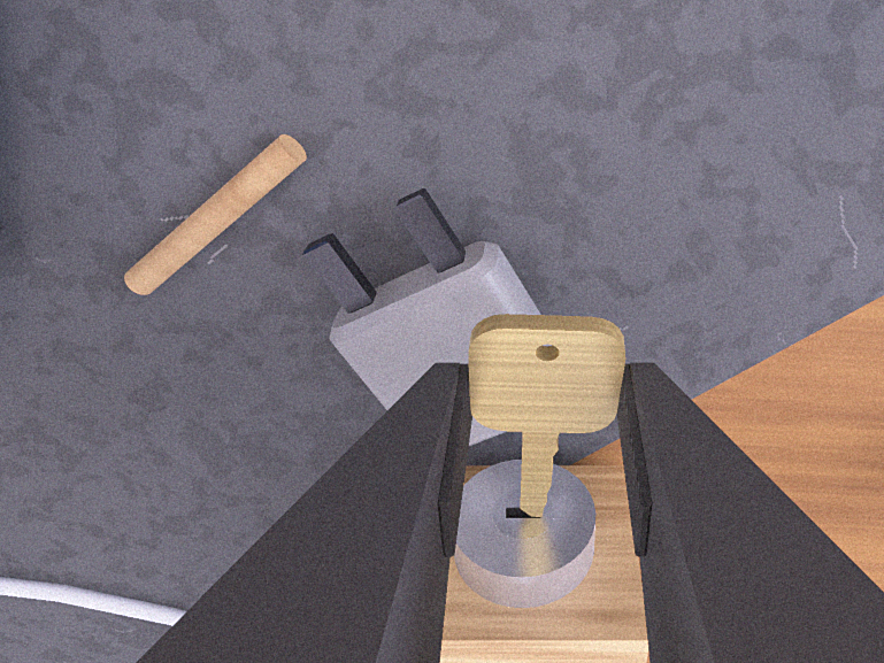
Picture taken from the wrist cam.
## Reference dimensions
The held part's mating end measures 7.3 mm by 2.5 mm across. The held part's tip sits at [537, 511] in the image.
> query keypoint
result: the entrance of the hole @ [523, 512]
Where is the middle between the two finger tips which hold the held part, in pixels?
[544, 387]

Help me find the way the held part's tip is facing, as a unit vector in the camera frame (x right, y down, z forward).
[-0.04, 0.78, 0.63]

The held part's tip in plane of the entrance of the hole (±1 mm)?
yes

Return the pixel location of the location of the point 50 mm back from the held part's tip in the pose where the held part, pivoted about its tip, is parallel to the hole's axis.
[535, 317]

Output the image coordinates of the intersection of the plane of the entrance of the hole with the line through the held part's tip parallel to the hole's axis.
[537, 512]

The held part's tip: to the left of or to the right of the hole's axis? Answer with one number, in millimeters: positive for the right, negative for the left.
+3

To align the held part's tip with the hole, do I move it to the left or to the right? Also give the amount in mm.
left, 3 mm

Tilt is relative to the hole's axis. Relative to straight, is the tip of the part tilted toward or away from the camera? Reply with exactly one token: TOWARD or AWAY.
AWAY

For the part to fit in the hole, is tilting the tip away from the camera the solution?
No

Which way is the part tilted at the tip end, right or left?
Left

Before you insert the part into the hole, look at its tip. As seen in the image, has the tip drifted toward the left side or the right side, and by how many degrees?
The left side, 2 degrees

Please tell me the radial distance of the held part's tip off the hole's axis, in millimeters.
3 mm
